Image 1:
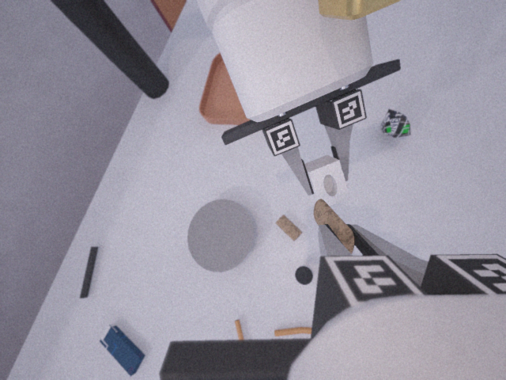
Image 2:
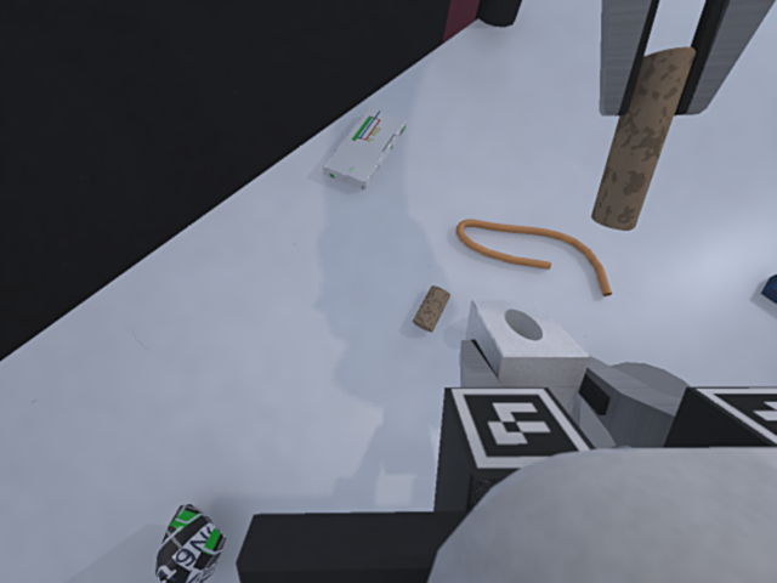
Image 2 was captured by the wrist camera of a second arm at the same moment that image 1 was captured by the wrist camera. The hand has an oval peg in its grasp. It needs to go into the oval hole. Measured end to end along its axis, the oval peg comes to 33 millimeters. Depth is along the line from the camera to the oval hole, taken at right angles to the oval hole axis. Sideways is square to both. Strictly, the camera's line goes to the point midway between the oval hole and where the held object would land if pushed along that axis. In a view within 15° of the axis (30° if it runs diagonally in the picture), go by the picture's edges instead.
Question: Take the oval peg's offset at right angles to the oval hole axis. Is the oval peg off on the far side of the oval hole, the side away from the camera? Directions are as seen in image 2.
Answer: Yes
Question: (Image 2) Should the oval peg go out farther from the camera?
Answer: No
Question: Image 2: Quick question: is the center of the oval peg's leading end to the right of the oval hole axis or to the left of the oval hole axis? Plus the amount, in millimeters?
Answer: right, 13.6 mm
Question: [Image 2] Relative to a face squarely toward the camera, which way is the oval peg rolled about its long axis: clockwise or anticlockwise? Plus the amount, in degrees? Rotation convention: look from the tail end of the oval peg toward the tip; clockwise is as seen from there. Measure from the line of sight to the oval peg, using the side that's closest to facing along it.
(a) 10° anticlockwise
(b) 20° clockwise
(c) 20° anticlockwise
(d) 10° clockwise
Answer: c
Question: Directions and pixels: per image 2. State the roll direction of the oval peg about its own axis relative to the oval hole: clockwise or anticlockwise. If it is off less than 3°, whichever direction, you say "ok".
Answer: clockwise
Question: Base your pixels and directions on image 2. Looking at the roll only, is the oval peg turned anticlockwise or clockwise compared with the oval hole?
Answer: clockwise
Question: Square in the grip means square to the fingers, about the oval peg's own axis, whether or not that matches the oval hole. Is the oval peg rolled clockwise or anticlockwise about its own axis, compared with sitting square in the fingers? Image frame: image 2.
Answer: anticlockwise
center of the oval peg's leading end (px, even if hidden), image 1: (320, 211)
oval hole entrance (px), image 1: (330, 185)
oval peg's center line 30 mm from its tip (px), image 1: (342, 240)
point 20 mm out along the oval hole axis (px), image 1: (342, 195)
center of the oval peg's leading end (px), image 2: (611, 222)
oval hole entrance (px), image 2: (522, 323)
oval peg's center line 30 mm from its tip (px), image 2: (657, 75)
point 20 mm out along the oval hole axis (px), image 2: (538, 254)
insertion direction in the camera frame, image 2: [-0.02, 0.90, 0.43]
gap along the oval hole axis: 27.8 mm
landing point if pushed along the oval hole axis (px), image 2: (579, 322)
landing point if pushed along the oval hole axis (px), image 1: (307, 195)
